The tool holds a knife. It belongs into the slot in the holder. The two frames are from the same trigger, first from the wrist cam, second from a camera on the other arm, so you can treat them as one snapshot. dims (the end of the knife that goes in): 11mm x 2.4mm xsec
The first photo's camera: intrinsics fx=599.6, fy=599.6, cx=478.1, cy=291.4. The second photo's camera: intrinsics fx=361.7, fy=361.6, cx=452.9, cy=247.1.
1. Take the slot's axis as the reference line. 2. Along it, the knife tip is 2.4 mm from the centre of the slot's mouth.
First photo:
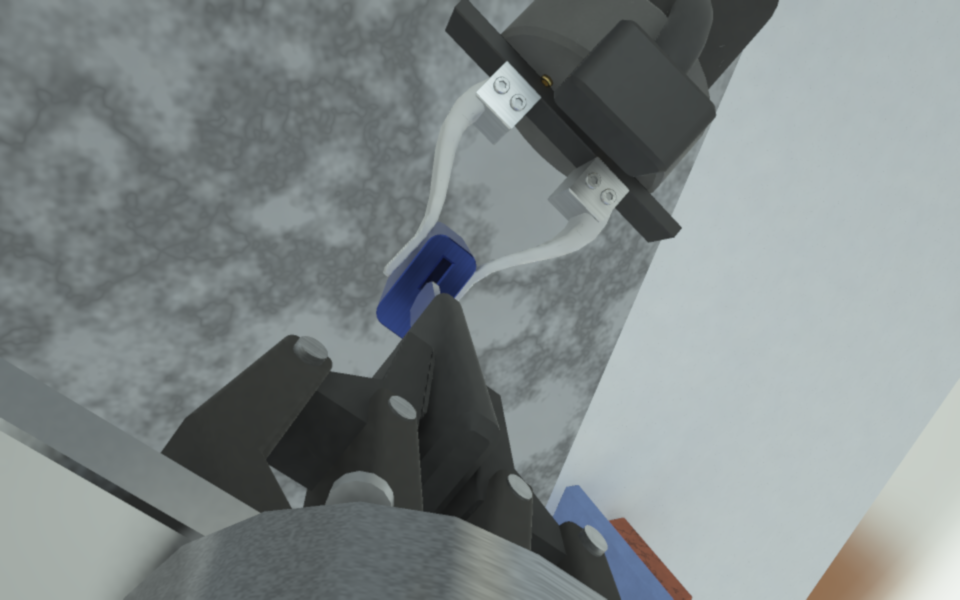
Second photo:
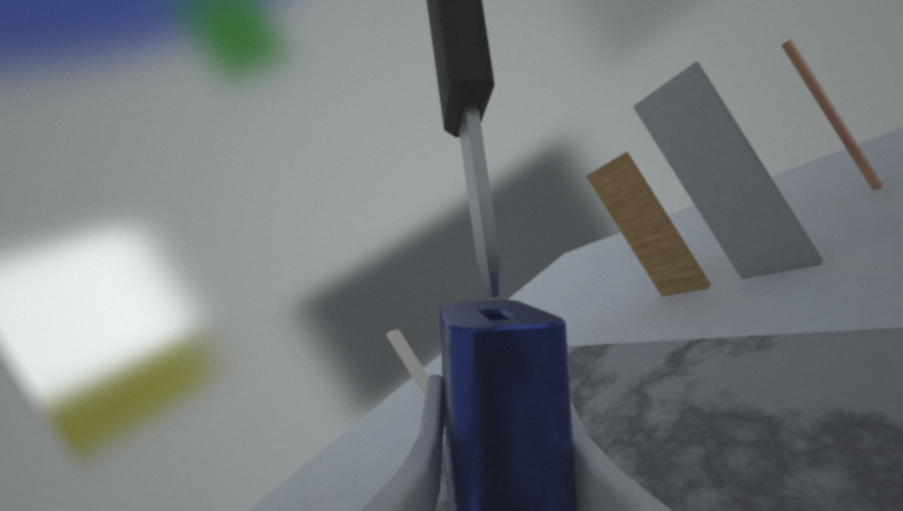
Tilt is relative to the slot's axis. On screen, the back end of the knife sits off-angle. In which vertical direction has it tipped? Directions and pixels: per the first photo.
Down
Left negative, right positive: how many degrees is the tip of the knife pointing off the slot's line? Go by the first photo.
-2°
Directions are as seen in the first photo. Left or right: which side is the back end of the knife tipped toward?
Right
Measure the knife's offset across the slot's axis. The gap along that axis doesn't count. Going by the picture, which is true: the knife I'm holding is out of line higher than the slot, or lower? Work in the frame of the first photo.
lower
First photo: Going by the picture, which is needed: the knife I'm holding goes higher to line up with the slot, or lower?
higher
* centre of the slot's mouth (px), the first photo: (436, 275)
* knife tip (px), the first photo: (423, 290)
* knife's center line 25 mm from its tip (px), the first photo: (426, 315)
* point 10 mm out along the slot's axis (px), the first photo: (436, 281)
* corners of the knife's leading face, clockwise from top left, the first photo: (426, 283), (429, 285), (420, 298), (417, 295)
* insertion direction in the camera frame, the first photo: [-0.09, -0.19, 0.98]
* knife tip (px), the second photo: (492, 296)
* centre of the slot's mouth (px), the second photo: (497, 313)
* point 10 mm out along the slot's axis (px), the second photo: (494, 255)
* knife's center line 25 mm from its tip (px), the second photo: (474, 168)
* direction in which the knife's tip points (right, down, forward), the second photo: [0.13, 0.99, -0.09]
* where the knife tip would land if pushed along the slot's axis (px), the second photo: (493, 309)
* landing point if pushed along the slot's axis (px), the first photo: (423, 289)
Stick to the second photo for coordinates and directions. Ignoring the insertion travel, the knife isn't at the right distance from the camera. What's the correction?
Bring it closer to the camera.
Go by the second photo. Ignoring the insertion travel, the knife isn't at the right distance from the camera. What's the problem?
It's too far from the camera.
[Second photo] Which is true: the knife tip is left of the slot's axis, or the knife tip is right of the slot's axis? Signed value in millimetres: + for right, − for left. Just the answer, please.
-0.6
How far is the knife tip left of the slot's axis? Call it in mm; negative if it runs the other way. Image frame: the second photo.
0.6
